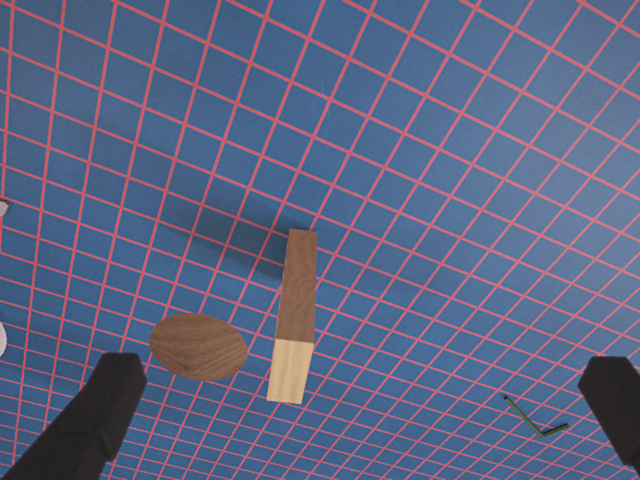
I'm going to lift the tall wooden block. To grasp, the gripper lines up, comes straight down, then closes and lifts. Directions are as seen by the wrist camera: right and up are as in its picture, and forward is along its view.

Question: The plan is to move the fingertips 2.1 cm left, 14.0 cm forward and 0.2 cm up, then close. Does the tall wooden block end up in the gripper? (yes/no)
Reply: yes
